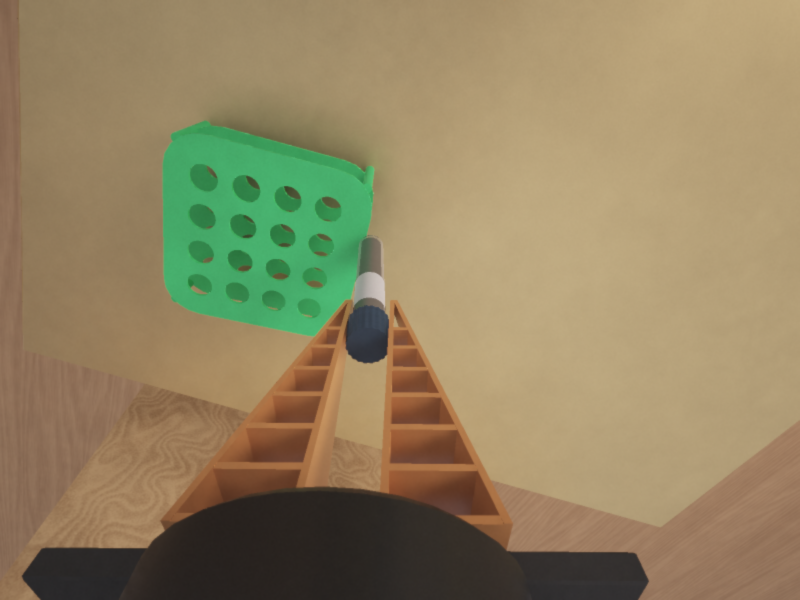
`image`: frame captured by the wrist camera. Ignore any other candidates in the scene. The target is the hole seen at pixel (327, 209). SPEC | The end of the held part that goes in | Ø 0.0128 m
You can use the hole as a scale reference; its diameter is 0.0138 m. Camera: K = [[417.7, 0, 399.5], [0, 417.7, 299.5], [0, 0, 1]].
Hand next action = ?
Move the held part 26 mm left and 13 mm towards the camera. Then slide it straight in.
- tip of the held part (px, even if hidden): [371, 245]
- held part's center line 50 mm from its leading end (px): [369, 292]
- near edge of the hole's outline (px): [330, 197]
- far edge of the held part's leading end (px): [368, 255]
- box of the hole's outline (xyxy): [314, 196, 341, 222]
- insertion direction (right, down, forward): [-0.02, -0.51, 0.86]
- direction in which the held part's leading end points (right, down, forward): [-0.05, -0.52, 0.86]
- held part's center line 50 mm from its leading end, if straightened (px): [366, 292]
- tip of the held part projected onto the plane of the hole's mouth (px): [371, 245]
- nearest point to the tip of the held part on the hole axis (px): [327, 210]
